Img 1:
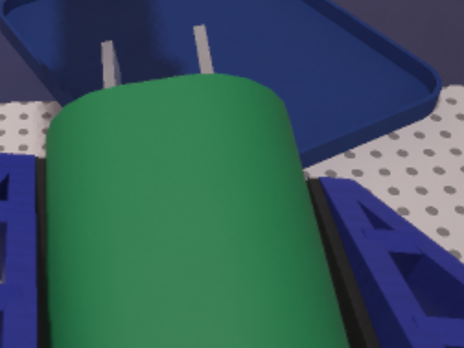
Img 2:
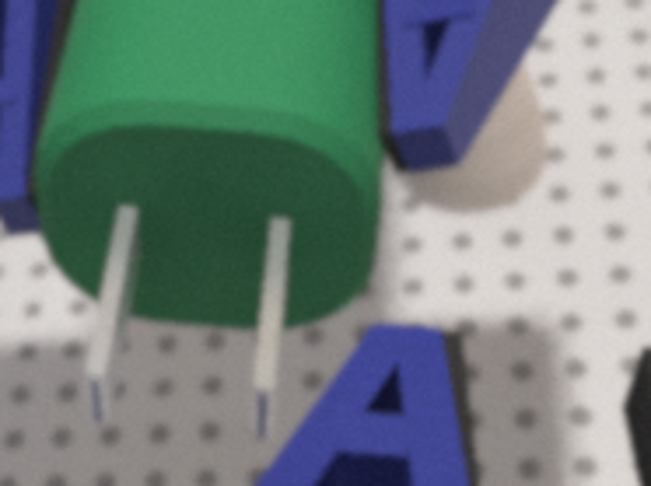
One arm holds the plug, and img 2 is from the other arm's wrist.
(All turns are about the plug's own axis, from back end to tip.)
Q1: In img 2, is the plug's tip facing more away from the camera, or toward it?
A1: Toward

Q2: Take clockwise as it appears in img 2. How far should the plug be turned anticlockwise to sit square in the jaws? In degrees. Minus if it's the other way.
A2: +19
